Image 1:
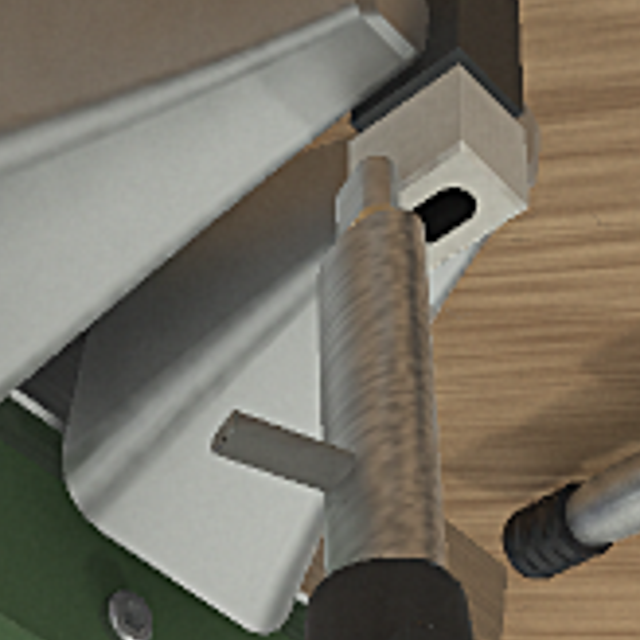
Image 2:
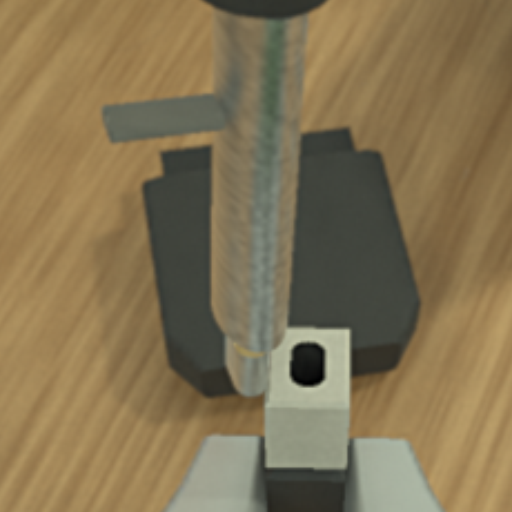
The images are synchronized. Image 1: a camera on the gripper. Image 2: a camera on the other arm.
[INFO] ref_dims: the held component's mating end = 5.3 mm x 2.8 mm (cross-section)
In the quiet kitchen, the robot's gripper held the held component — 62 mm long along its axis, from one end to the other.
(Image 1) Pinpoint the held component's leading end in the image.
(367, 184)

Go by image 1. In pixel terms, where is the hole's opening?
(438, 216)

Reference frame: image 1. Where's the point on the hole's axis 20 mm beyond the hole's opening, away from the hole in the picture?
(441, 442)

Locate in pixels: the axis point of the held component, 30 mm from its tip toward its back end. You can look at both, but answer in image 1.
(384, 553)

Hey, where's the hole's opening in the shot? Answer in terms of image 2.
(308, 363)

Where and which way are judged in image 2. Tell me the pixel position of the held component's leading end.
(246, 375)

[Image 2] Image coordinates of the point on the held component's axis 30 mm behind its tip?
(258, 40)

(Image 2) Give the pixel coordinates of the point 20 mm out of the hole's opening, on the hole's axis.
(312, 163)

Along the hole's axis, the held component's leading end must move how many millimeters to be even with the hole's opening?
0 mm

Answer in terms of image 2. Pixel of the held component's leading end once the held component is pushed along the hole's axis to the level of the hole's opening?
(246, 377)

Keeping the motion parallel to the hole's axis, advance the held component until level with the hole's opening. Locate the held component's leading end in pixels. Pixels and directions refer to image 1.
(367, 182)

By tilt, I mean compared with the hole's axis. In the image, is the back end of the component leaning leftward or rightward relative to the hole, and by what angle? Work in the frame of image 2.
Rightward, 3°

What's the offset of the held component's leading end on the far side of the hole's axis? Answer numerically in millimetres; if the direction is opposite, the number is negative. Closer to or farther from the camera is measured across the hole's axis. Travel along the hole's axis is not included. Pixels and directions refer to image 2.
-2

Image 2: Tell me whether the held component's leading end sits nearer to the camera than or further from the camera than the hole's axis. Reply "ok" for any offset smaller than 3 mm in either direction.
ok

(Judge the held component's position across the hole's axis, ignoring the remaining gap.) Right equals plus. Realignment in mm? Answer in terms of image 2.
5 mm

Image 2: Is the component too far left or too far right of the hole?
left

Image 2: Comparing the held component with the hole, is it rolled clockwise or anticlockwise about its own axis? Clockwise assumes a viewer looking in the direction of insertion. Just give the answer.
anticlockwise

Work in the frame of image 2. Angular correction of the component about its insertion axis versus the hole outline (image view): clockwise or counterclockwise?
clockwise

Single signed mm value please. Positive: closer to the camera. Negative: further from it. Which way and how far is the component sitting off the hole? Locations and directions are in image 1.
3

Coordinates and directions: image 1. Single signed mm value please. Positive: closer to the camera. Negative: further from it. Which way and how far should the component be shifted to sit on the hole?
-3

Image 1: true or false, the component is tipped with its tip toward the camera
true
